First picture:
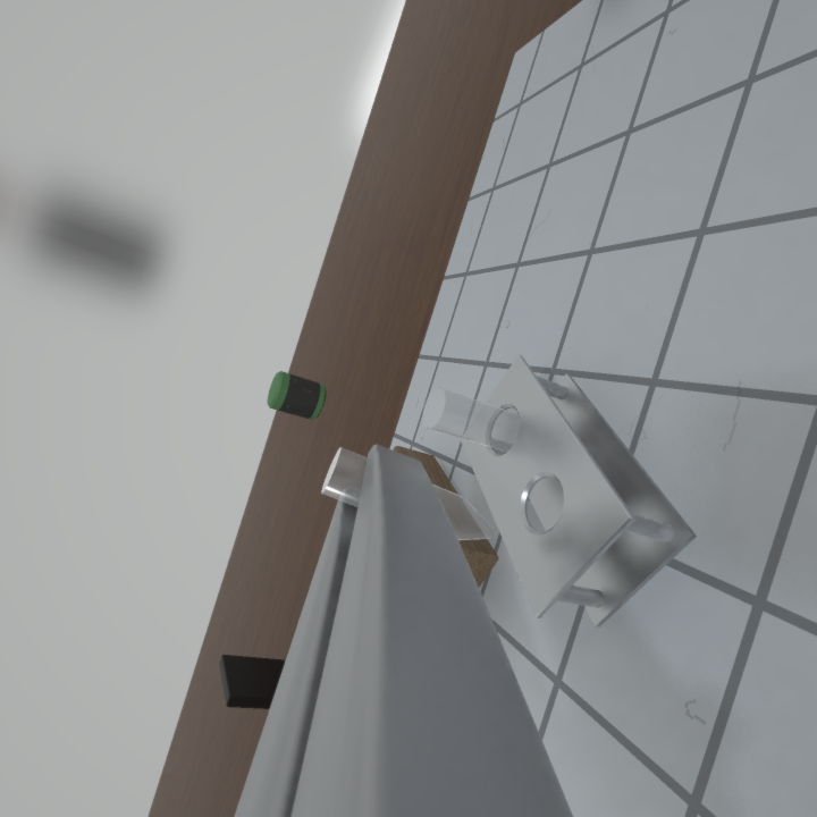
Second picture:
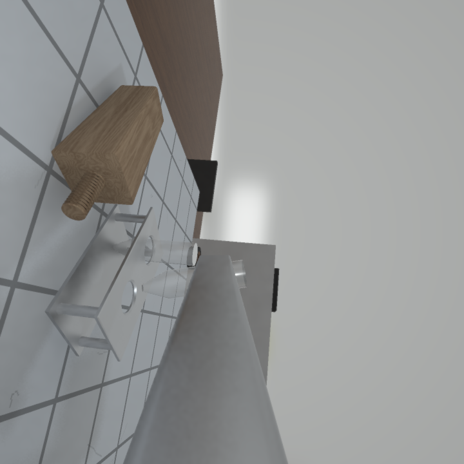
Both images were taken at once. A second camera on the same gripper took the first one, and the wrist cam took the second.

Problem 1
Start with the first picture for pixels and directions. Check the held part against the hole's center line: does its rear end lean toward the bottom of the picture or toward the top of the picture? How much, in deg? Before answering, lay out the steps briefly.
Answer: Tip at (490, 533)
50 mm back along its center line: (332, 470)
If it were straight, that would be at (333, 497)
The difference has a component of 25.6 px toward the top of the picture
At about 3.81 px/mm, that's 25.6 / 3.81 = 6.7 mm
Its rear end leans asin(6.7 / 50) = 8° that way, so its tip points toward the bottom of the picture
Answer: Up, 8°
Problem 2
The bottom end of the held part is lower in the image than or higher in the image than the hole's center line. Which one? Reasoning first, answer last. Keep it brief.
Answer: Tip at (490, 533), hole at (541, 503)
Gap along the axis ≈ 10.8 mm
Pushed straight in, it lands at (519, 539)
Its miss has a component of 40.4 px toward the bottom of the picture
Scale that way ≈ 3.41 px/mm
Offset = 40.4 / 3.41 = 11.8 mm
Answer: Lower
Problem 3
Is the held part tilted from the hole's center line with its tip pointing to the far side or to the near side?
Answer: Near side
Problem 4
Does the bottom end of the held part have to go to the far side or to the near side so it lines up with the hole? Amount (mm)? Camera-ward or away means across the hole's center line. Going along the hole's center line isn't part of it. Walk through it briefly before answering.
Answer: The first picture: tip at (490, 533), hole at (541, 503)
The second picture: tip at (142, 288), hole at (129, 297)
Let g be the gap along the axis, d the offset away from the first picture's camera, and s the offset downward in the first picture
s ≈ 11.9 mm
In the first picture it looks 11.8 mm out along the axis: 0.76 g + 0.65 d - 0.03 s = 11.8
In the second picture it looks -5.0 mm across the axis (down is positive): -1.0 d + 0.1 s = -5.0
Solving: g = 10.7 mm, d = 6.2 mm
Answer: Near side, 6.2 mm
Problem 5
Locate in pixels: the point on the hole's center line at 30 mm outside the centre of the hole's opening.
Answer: (456, 480)
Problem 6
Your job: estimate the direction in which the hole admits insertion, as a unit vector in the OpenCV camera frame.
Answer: [0.87, 0.27, 0.42]
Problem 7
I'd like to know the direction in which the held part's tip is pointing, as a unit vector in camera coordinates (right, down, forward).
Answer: [0.91, 0.39, 0.17]
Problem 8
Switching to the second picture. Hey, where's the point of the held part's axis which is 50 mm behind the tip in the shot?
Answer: (243, 273)
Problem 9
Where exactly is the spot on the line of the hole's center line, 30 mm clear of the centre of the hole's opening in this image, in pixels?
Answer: (185, 303)
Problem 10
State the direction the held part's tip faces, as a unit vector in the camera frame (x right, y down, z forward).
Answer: [-0.99, 0.13, -0.06]
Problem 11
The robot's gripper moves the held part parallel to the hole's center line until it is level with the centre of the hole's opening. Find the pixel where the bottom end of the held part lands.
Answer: (121, 285)
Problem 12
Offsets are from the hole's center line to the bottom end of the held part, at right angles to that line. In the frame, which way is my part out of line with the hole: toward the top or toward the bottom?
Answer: top
